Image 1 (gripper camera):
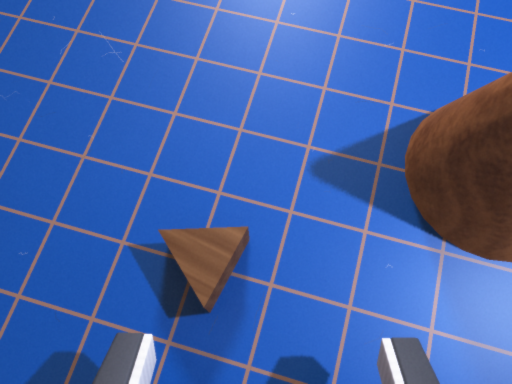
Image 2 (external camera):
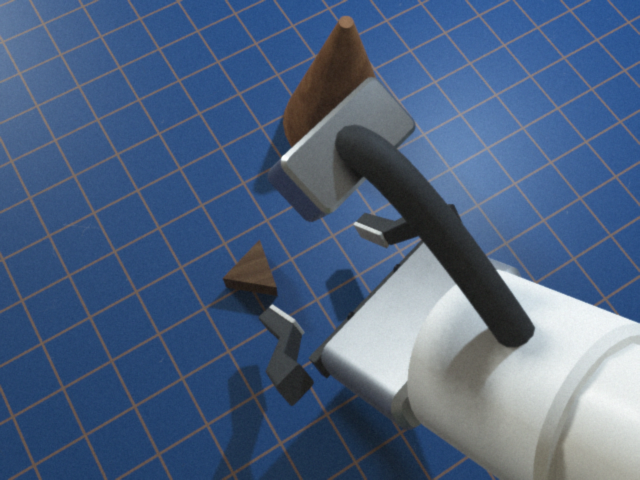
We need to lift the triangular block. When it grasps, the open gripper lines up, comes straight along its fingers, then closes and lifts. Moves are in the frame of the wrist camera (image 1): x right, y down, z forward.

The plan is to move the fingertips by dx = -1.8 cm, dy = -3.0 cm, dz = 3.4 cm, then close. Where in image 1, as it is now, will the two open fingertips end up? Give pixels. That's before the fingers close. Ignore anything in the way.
(126, 233) and (304, 236)

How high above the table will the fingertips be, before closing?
1.3 cm

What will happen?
It's held firmly, and lifts cleanly.
